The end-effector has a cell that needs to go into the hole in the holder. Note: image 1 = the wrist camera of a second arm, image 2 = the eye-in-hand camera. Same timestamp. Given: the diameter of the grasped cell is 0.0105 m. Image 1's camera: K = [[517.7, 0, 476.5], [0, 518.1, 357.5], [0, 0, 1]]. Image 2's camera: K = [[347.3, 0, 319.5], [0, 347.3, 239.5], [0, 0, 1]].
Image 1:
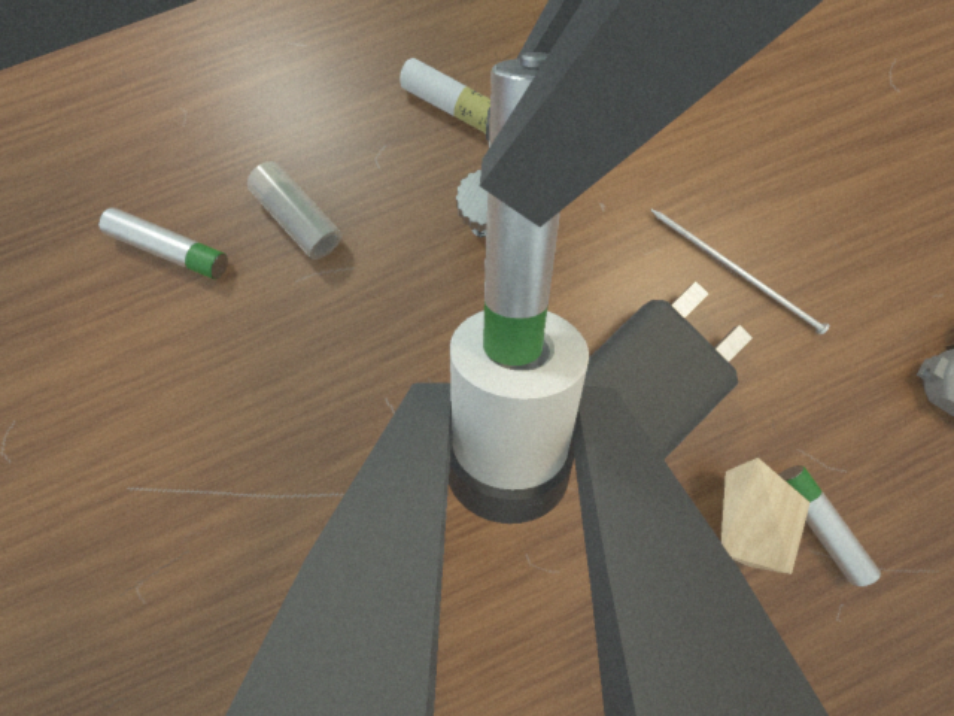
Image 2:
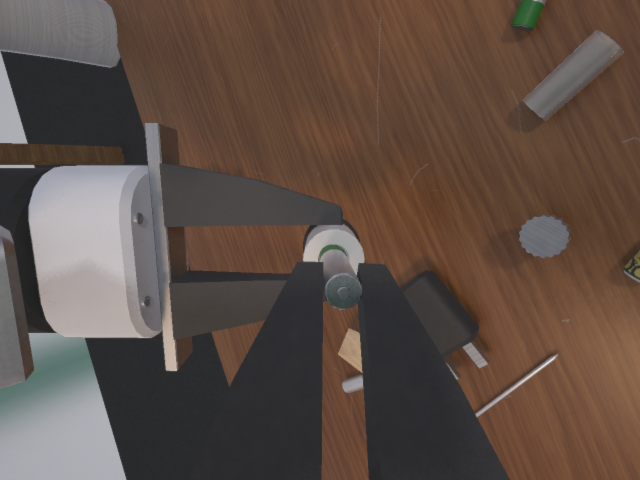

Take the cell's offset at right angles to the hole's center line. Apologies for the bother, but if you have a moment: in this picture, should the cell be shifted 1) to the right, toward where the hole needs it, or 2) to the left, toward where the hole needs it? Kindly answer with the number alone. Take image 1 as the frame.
1
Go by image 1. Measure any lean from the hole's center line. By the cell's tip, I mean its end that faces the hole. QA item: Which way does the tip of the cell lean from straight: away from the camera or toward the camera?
The tip leans 2° toward the camera.
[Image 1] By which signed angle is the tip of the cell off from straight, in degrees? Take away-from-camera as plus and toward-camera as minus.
-2°
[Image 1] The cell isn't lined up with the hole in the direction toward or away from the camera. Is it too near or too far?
Too near
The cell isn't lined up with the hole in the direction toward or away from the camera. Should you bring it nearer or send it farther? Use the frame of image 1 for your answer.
Farther
